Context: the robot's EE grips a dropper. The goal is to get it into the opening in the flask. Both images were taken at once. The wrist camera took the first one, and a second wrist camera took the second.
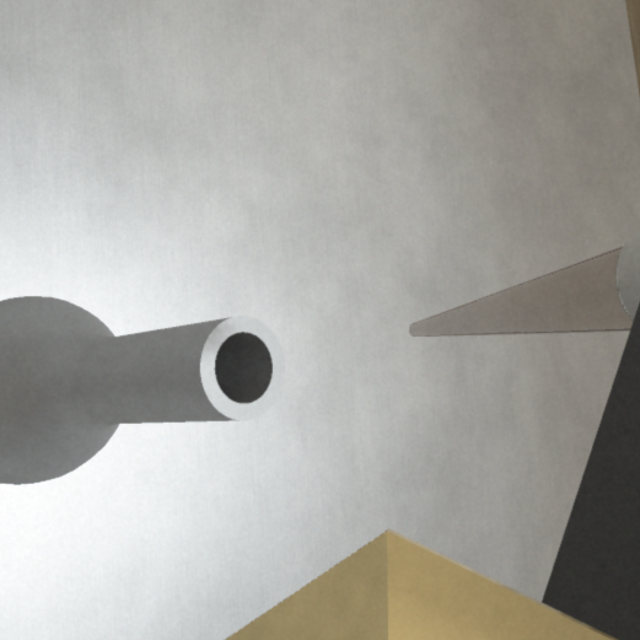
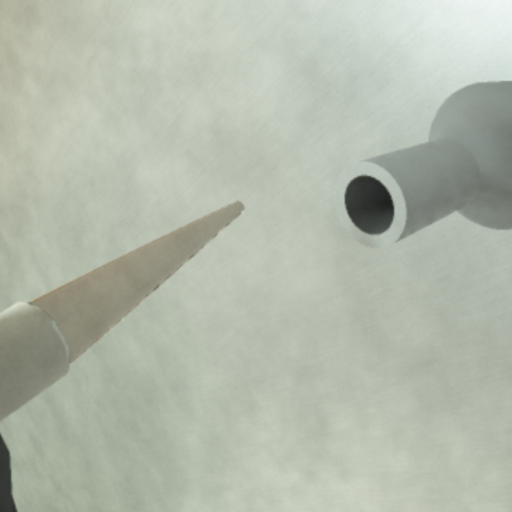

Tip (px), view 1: (414, 329)
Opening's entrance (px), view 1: (244, 367)
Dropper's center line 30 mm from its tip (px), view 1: (563, 301)
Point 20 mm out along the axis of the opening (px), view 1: (324, 359)
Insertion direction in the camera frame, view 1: [-0.69, 0.18, 0.70]
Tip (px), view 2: (239, 206)
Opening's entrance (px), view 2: (368, 205)
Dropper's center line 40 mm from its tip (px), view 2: (59, 326)
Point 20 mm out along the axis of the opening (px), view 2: (313, 227)
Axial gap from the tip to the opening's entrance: 31 mm
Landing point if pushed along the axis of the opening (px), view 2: (337, 174)
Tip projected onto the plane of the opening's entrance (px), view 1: (282, 345)
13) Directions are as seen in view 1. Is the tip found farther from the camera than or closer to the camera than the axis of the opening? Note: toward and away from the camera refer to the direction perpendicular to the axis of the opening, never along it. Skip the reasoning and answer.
Farther
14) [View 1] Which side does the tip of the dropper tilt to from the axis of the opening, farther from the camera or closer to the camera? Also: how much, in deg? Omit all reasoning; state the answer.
Farther, 10°
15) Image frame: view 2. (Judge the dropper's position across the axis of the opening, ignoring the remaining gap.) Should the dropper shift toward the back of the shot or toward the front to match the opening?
Toward the front
